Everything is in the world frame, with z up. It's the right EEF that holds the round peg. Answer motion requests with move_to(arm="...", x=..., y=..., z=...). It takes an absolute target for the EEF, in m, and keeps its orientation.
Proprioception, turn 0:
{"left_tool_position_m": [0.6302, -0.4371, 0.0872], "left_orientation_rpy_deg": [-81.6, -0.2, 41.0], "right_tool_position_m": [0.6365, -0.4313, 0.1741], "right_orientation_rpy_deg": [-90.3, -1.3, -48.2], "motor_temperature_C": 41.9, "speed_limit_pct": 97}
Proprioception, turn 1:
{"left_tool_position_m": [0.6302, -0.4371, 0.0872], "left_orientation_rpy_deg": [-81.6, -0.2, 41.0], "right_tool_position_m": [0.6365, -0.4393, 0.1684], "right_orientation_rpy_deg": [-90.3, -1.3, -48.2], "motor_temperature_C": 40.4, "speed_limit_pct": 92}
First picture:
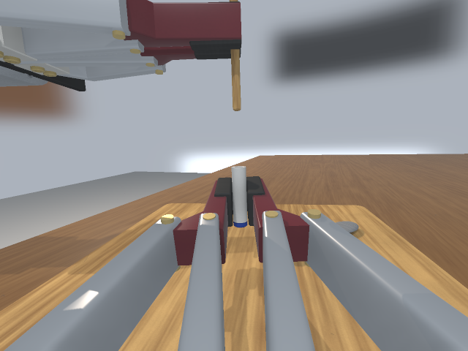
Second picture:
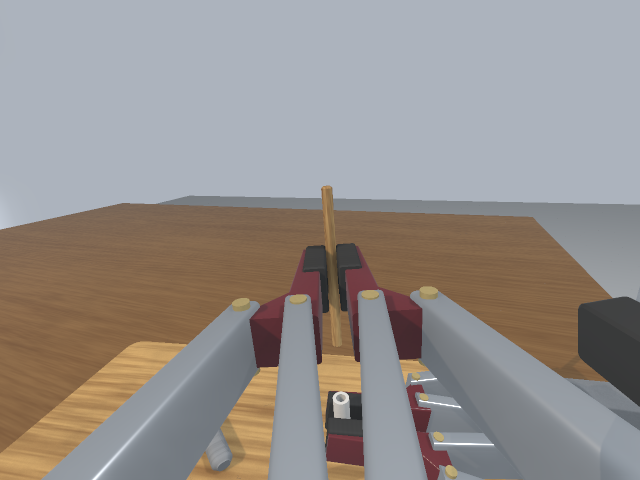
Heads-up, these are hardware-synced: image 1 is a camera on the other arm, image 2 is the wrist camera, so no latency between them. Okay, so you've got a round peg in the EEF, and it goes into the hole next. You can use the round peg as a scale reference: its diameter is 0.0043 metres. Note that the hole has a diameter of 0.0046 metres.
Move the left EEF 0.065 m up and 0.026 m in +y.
move_to(arm="left", x=0.6302, y=-0.4111, z=0.1522)
